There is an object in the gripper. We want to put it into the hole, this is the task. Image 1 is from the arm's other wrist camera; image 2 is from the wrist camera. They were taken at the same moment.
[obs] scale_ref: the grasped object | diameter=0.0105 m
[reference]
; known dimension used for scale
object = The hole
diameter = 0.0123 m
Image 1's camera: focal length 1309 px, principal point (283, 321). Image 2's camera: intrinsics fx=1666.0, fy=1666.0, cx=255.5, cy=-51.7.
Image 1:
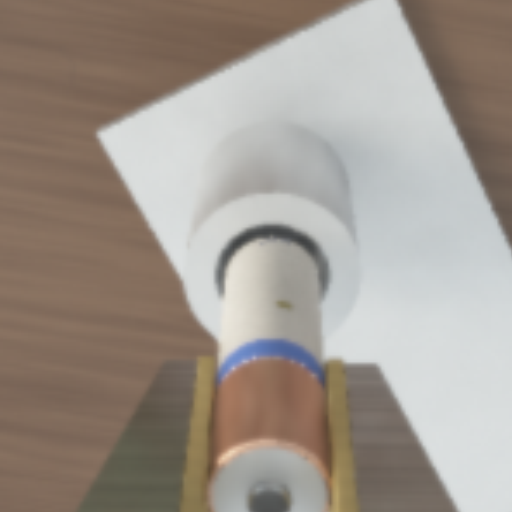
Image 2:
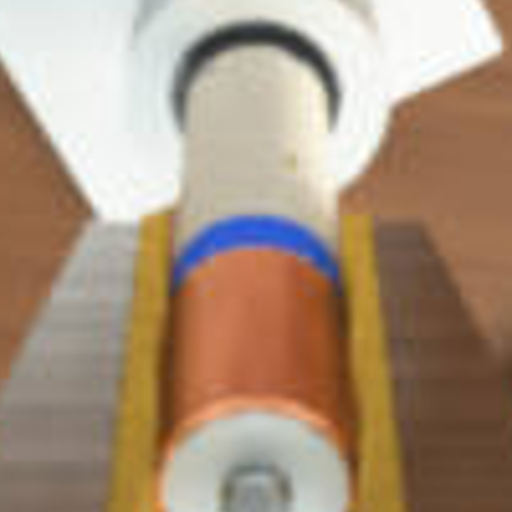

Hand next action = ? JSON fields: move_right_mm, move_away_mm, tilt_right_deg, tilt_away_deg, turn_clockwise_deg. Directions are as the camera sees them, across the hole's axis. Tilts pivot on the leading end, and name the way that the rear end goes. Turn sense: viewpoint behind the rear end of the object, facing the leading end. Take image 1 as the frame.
{"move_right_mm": 0.0, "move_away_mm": 0.2, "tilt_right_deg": 0, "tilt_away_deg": 0, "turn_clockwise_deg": 0}
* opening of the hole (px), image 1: (272, 276)
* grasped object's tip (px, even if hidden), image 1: (272, 279)
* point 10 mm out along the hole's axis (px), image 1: (271, 314)
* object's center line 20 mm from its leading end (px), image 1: (271, 361)
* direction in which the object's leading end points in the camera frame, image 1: [0.00, -0.44, 0.90]
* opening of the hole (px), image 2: (255, 98)
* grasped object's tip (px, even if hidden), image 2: (255, 107)
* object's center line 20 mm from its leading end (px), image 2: (255, 244)
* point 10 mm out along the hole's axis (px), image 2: (255, 160)
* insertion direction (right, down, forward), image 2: [0.00, -0.35, 0.94]
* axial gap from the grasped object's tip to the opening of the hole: 1.2 mm
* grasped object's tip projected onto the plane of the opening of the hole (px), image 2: (255, 100)
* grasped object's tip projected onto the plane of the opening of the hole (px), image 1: (272, 275)
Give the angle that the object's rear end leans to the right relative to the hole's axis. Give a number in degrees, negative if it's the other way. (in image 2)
0.0
